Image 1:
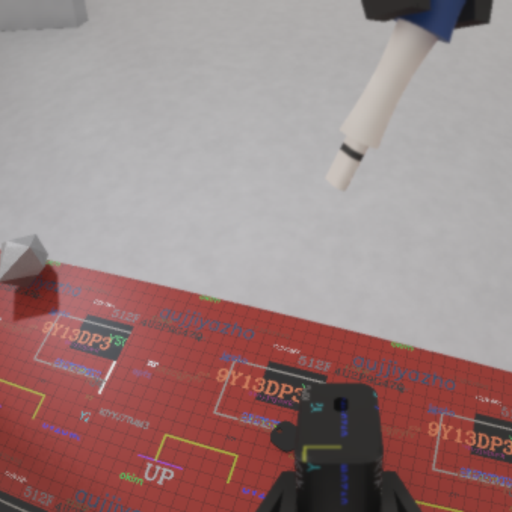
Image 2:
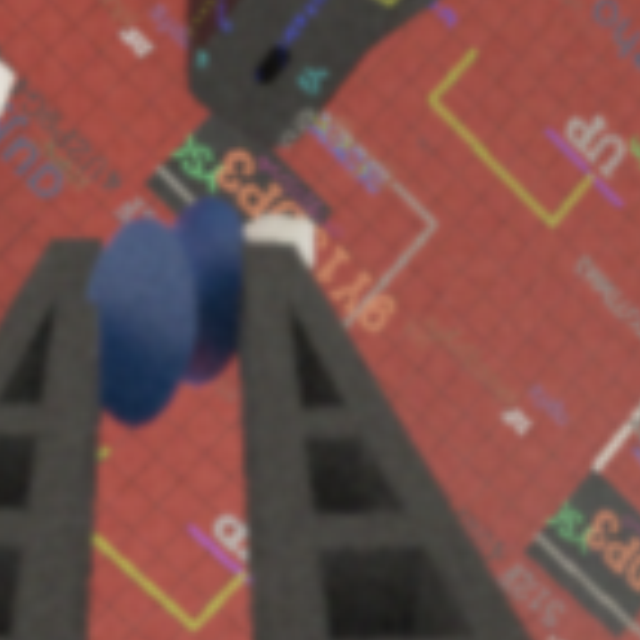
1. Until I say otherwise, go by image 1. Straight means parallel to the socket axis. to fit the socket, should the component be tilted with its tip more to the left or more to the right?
right
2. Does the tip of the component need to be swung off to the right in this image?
Yes.
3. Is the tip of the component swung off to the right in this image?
No.
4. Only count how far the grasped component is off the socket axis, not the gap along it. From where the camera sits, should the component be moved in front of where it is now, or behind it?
in front
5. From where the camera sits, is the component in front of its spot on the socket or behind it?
behind
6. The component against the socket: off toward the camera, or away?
away
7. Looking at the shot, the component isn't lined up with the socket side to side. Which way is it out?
Left
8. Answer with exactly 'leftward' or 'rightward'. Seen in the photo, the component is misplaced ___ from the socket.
leftward
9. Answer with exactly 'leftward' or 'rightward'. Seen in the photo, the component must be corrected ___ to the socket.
rightward
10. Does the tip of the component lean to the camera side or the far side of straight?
It leans to the far side, by 5°.
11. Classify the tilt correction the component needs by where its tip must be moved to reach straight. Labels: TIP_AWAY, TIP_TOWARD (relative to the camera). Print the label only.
TIP_TOWARD
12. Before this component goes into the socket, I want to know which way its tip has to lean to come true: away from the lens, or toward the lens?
Toward the lens
